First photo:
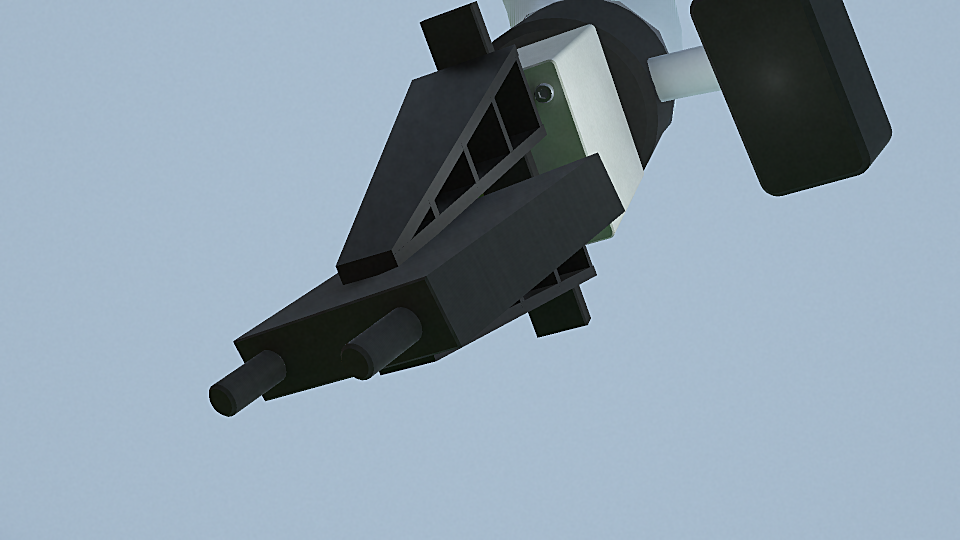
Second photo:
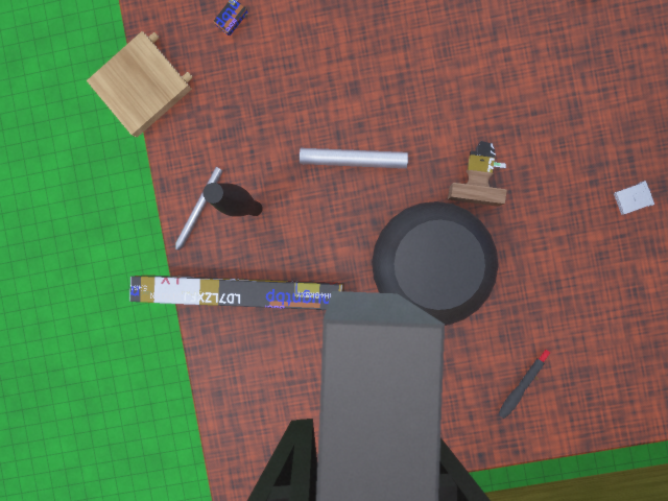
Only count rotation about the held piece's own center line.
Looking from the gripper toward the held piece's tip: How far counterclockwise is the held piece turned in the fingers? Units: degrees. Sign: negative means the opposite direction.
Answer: -6.9
